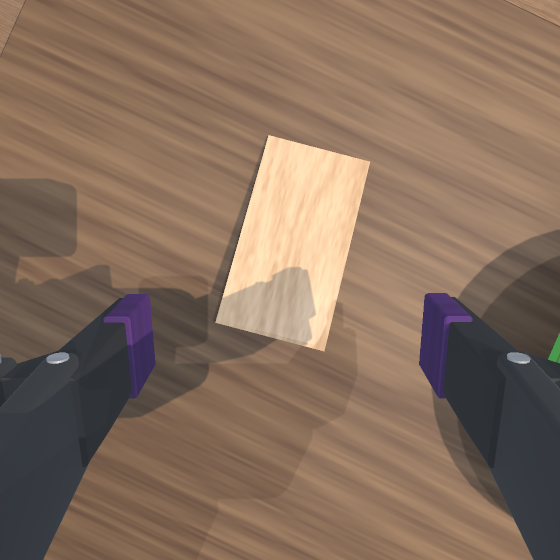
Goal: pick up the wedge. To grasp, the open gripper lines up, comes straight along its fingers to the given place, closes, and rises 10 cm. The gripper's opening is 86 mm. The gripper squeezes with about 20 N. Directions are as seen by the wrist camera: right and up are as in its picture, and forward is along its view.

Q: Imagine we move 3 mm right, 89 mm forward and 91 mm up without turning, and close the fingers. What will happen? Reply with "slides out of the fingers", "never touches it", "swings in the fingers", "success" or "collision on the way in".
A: never touches it
